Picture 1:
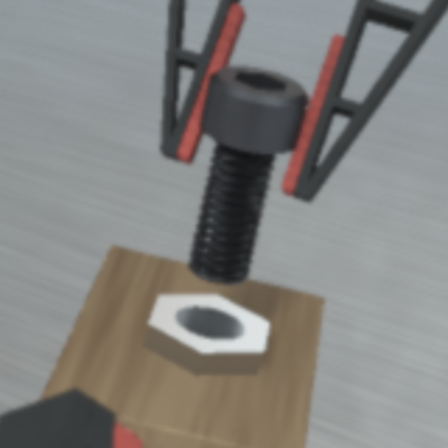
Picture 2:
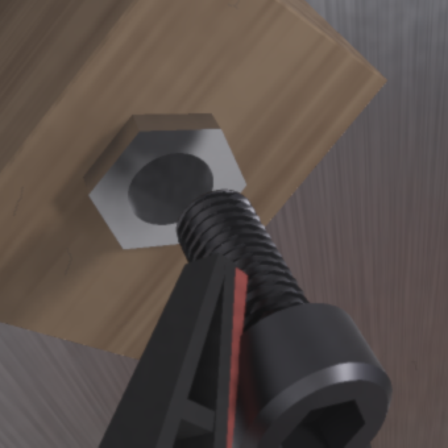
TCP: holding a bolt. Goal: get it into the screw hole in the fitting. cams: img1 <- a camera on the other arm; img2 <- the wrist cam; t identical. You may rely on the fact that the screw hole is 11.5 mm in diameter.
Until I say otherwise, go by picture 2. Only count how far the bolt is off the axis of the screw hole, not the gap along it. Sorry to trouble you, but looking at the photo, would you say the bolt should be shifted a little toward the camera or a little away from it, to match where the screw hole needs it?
away
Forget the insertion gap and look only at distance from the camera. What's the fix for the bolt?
Move it away from the camera.
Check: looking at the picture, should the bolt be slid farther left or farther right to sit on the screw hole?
Farther left
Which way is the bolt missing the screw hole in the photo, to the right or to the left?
It's missing it to the right.
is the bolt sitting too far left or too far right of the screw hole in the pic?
too far right
